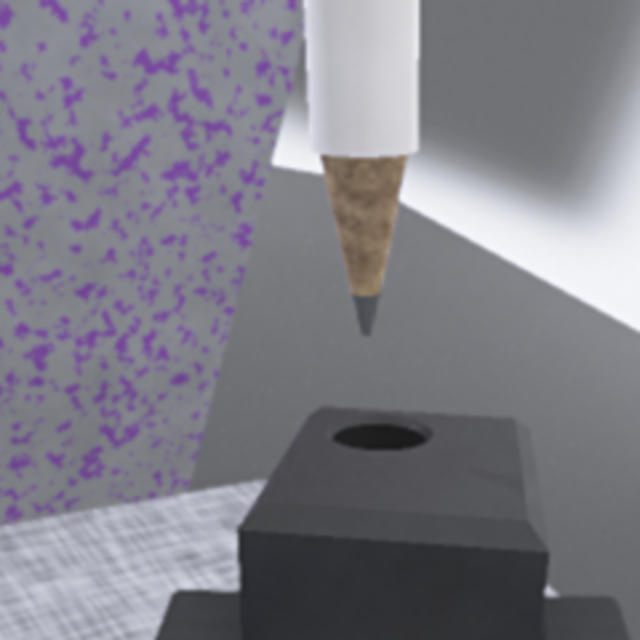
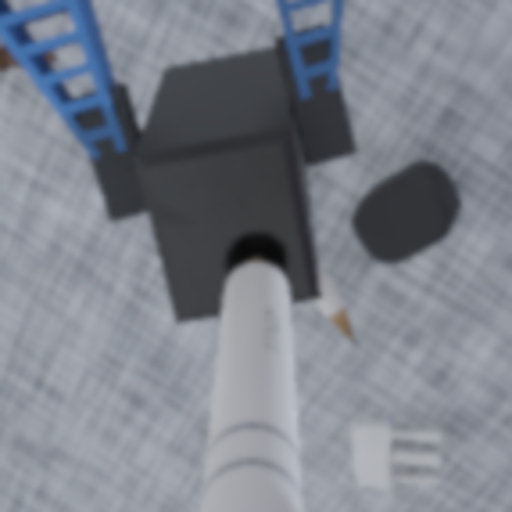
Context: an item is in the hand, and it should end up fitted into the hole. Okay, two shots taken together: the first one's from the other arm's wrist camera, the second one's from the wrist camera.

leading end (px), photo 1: [366, 334]
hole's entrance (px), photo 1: [379, 431]
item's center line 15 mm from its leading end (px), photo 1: [364, 180]
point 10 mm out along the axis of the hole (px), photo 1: [381, 345]
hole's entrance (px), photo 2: [258, 263]
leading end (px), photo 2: [257, 261]
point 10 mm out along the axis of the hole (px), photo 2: [257, 285]
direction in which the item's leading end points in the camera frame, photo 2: [-0.01, -0.39, 0.92]
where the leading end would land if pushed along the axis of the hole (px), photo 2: [258, 234]
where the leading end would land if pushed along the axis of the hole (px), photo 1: [364, 447]
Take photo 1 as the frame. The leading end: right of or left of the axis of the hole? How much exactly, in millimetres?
1.6 mm left
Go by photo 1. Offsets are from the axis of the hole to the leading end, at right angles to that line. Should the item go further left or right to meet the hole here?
right
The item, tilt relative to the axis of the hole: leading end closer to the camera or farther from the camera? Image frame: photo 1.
farther
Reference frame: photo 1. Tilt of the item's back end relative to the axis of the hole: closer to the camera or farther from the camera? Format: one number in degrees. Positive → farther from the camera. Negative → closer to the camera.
-5.6
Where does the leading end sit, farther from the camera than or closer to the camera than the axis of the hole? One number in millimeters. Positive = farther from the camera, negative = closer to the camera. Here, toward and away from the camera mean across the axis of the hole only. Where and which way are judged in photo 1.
-5.1
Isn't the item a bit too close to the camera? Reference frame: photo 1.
Yes
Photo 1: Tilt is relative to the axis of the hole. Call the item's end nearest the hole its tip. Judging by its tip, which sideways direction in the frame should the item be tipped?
Left
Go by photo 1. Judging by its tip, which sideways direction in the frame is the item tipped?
Right
